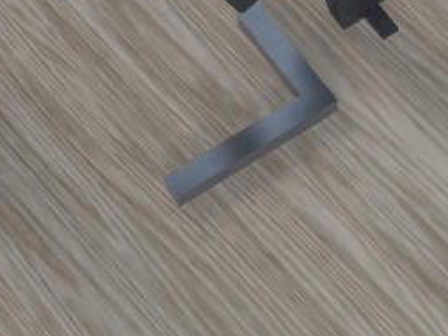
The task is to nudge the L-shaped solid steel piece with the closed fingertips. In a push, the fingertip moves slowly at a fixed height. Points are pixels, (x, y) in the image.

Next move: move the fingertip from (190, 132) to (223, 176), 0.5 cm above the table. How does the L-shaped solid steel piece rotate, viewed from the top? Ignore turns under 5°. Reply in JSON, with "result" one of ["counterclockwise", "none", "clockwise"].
{"result": "counterclockwise"}
